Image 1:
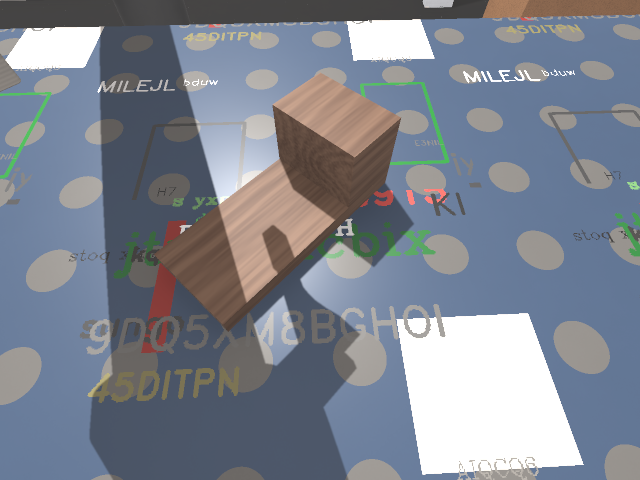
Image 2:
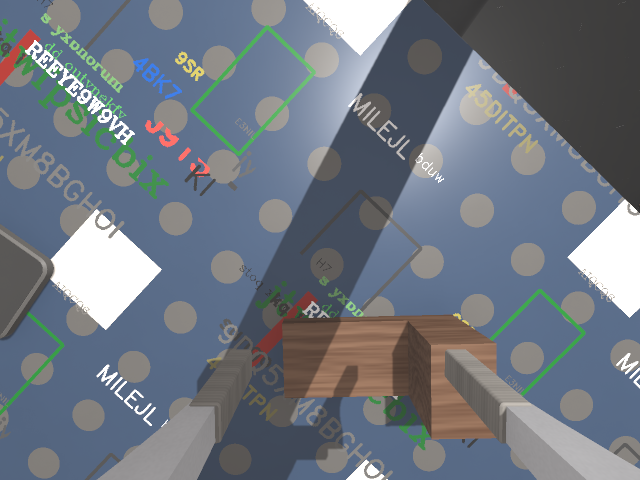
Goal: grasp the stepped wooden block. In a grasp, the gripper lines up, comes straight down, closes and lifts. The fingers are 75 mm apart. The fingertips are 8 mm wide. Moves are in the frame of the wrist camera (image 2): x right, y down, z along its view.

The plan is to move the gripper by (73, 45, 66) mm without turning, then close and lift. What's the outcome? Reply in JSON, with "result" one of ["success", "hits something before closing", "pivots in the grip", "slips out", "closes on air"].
{"result": "success"}

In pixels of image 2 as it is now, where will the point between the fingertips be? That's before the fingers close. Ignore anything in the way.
(450, 385)

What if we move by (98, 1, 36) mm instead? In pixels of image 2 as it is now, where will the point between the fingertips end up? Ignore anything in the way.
(524, 333)

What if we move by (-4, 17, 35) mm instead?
(333, 364)

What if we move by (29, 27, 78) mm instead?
(377, 348)

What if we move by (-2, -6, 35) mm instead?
(337, 320)

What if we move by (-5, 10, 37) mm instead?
(331, 349)

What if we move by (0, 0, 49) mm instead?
(338, 323)

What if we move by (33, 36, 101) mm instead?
(376, 347)
